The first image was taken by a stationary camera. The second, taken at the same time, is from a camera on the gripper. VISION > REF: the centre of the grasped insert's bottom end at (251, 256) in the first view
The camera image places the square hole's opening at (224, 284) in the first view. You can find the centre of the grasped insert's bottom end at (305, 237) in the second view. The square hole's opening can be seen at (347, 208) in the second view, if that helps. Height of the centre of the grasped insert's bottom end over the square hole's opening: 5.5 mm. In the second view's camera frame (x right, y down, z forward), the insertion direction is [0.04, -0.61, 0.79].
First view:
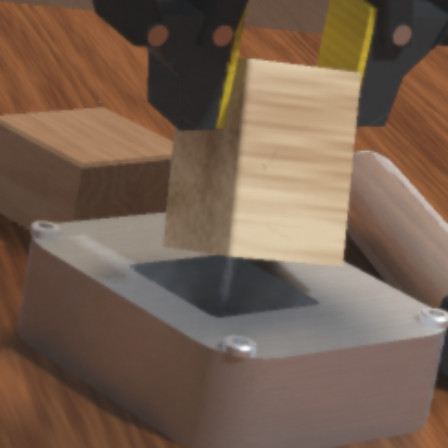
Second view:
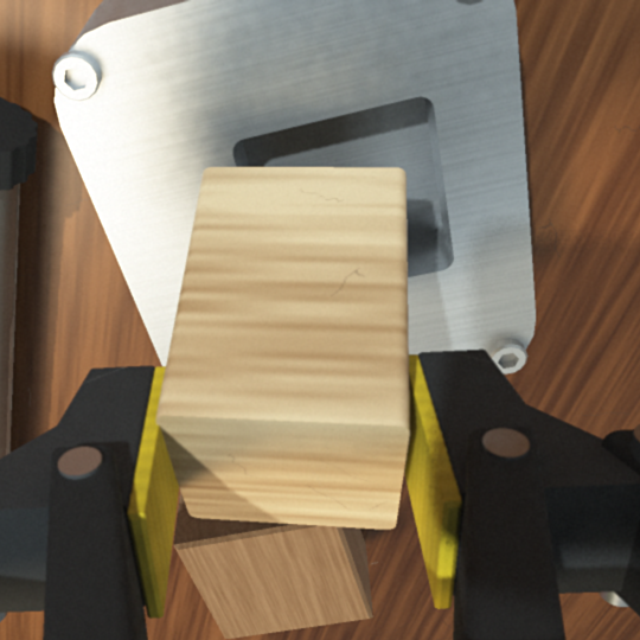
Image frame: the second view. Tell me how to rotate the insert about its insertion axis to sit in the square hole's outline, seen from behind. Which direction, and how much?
Counterclockwise, 11 degrees

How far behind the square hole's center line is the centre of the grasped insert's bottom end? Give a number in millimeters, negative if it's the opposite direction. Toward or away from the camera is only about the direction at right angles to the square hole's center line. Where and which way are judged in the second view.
1.3

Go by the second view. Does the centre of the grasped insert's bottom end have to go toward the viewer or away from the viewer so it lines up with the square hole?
toward

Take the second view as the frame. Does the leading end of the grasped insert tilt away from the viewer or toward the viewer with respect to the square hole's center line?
toward

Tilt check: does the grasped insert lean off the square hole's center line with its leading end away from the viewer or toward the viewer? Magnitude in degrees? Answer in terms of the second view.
toward, 17°

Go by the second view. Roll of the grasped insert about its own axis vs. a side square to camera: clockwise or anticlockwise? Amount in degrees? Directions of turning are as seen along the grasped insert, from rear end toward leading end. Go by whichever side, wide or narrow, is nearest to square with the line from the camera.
anticlockwise, 5°

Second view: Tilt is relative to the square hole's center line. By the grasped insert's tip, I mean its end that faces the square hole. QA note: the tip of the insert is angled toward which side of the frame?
Right

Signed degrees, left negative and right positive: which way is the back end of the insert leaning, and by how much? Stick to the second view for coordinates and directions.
-6°
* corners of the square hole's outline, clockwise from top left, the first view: (125, 265), (232, 252), (323, 303), (215, 318)
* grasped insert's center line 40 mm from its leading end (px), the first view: (270, 68)
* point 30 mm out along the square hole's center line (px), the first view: (248, 149)
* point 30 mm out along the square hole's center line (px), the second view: (362, 319)
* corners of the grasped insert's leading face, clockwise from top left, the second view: (201, 167), (406, 167), (394, 298), (224, 294)
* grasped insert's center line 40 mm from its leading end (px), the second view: (286, 473)
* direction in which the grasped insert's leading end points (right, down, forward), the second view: [0.10, -0.82, 0.57]
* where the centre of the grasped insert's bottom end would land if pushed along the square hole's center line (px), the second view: (304, 220)
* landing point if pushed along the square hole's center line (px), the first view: (247, 280)
